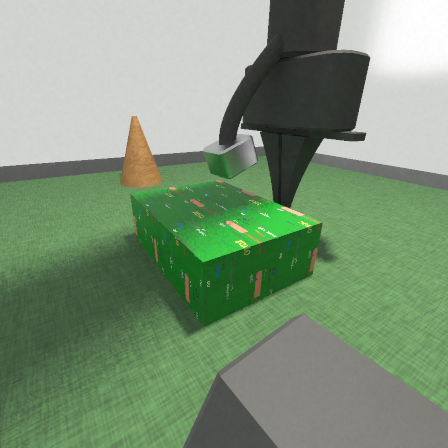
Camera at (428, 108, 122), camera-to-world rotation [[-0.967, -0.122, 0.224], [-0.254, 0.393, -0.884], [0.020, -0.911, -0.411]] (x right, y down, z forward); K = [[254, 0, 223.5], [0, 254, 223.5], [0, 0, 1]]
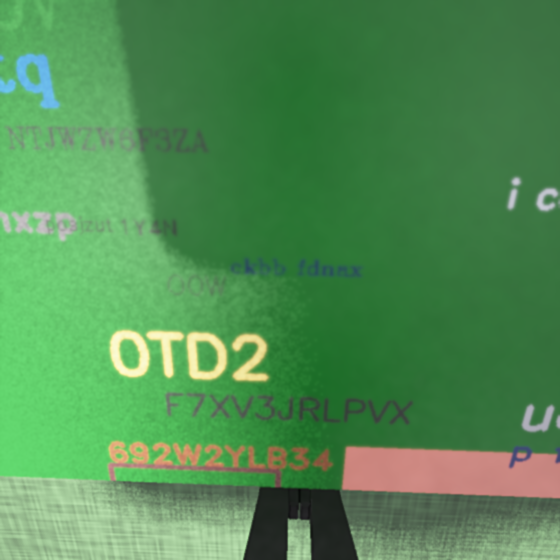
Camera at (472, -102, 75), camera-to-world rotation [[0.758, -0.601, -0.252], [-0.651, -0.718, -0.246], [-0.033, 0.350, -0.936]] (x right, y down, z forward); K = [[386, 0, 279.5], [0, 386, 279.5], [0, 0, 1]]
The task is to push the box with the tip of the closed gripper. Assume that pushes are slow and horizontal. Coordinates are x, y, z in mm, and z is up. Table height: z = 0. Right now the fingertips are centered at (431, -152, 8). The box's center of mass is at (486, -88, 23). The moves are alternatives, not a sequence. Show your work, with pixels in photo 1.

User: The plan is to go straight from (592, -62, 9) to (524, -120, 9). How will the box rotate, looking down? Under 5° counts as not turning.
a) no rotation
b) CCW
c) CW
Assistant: Center of mass: (214, 230)
Path: (95, 242) to (188, 226)
Looking along the push, its line passes 49 mm left of the center of mass.
Pushing on the left turns it clockwise.
Answer: c

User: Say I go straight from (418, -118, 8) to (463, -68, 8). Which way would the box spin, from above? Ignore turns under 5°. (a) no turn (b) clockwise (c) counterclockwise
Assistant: Center of mass: (214, 230)
Path: (291, 241) to (234, 261)
Looking along the push, its line passes 31 mm left of the center of mass.
Pushing on the left turns it clockwise.
Answer: b

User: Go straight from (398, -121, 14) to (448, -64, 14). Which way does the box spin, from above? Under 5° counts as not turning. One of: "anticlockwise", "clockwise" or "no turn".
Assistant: Center of mass: (214, 230)
Path: (313, 237) to (252, 260)
Looking along the push, its line passes 44 mm left of the center of mass.
Pushing on the left turns it clockwise.
Answer: clockwise
